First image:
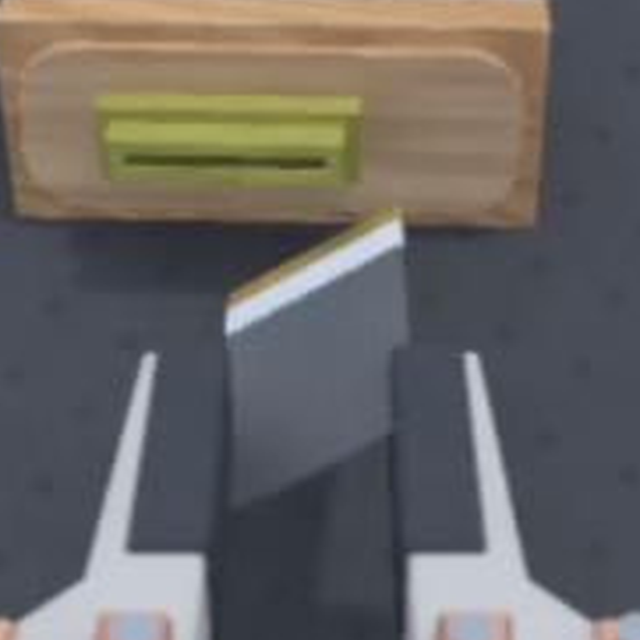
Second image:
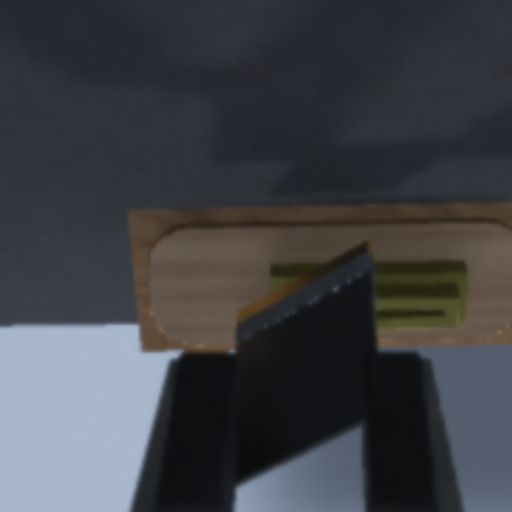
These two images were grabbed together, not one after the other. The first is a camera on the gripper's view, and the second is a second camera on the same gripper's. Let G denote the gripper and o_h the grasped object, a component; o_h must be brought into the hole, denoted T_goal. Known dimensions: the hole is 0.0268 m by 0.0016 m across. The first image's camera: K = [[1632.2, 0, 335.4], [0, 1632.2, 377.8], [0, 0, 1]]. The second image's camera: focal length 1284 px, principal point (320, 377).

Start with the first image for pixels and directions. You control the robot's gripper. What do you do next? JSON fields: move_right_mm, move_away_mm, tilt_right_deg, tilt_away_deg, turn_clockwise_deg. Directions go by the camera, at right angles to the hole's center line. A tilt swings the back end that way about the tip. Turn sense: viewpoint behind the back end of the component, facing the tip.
{"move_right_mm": -13.5, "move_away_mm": -8.7, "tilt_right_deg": -2, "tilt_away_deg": 1, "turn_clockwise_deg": 32}
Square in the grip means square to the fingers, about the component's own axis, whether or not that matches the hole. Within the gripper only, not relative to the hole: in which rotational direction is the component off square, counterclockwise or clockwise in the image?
Counterclockwise
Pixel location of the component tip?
(313, 253)
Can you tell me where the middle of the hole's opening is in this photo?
(225, 163)
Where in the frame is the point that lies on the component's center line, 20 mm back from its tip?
(312, 335)
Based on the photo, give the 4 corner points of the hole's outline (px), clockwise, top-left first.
(124, 156), (325, 160), (325, 170), (125, 166)
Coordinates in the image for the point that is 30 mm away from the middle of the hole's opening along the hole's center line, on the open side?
(200, 282)
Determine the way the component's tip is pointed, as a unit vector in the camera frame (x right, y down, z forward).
[0.00, -0.57, 0.82]
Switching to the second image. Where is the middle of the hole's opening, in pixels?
(370, 314)
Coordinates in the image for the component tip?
(303, 278)
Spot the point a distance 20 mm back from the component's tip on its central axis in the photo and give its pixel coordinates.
(302, 342)
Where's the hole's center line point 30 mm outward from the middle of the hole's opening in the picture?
(384, 413)
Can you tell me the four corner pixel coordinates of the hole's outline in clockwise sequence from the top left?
(295, 312), (445, 309), (445, 317), (295, 320)
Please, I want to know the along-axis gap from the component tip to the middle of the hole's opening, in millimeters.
5.1 mm
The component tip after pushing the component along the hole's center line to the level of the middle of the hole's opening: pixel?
(302, 263)
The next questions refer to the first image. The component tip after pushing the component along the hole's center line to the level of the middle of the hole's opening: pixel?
(315, 234)
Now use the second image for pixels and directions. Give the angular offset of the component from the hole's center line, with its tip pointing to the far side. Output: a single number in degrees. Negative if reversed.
0
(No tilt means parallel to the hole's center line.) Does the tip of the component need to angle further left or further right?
Further left
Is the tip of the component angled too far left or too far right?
Too far right
